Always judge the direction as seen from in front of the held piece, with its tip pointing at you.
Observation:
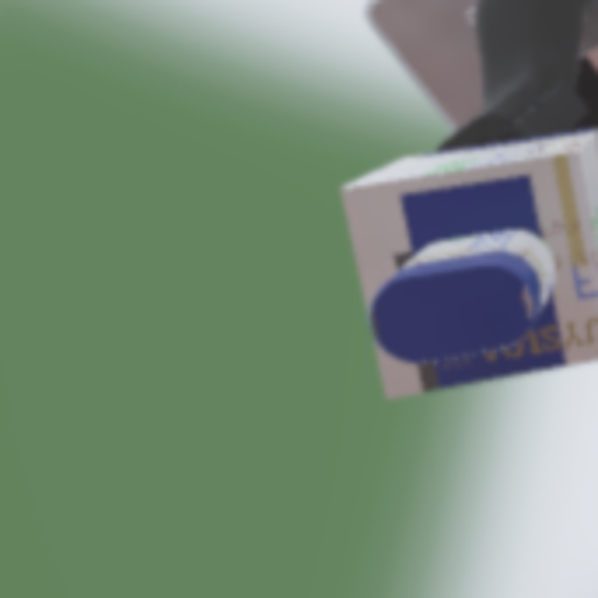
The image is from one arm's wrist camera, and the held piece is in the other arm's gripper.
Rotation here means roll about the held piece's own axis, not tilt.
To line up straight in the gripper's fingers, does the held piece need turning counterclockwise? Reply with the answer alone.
yes
